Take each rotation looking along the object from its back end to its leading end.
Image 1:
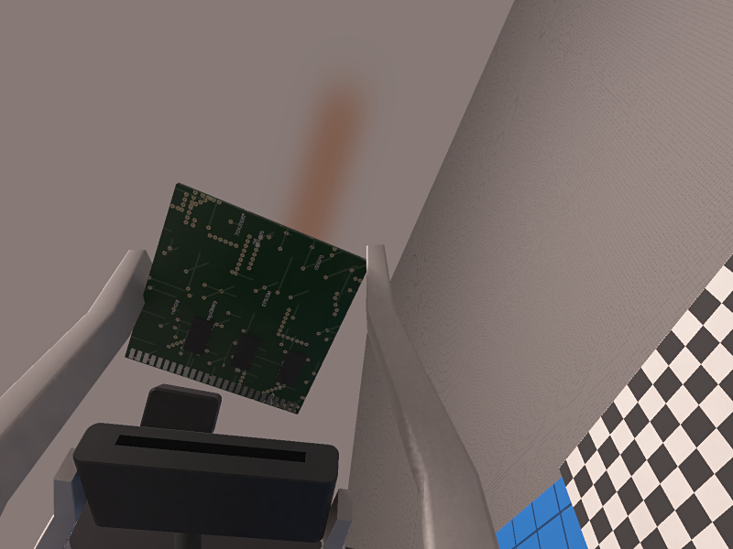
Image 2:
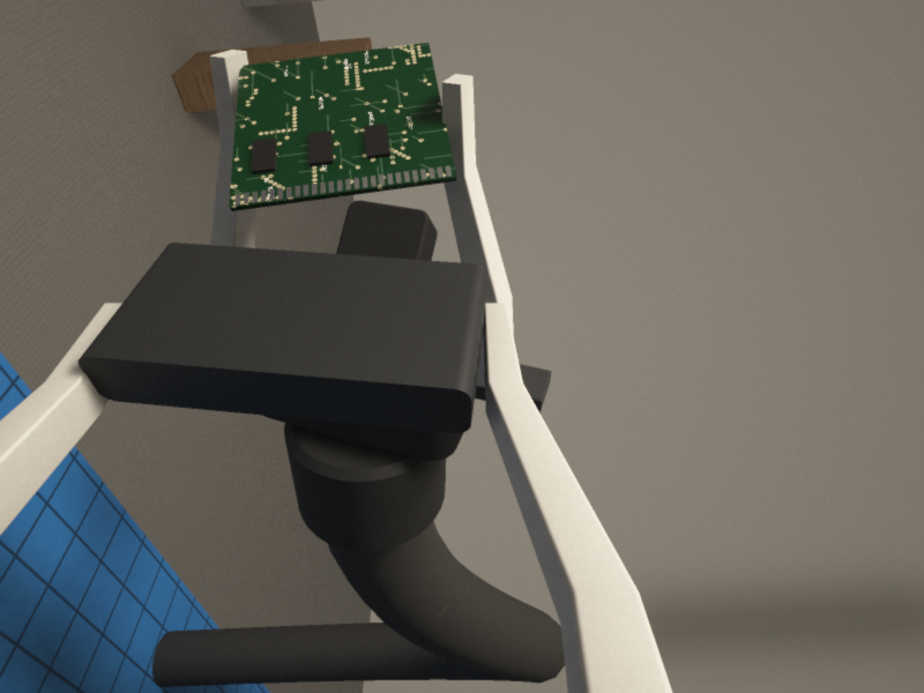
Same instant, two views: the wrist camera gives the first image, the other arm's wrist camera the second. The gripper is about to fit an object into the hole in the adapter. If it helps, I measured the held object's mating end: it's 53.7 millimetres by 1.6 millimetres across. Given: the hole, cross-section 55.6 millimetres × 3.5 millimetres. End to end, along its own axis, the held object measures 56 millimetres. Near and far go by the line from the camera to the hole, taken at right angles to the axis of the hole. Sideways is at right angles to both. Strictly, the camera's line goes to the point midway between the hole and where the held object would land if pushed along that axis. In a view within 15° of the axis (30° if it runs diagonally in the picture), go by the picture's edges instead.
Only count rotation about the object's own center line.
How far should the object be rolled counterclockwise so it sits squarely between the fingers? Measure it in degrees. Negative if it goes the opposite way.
-3
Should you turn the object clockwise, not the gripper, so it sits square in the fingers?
yes
